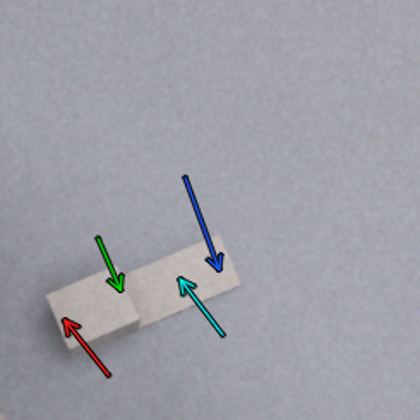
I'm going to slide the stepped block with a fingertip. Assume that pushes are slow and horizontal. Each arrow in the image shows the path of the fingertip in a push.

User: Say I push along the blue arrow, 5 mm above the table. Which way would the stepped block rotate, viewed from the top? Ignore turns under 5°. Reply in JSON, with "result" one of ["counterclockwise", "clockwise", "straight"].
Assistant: {"result": "clockwise"}
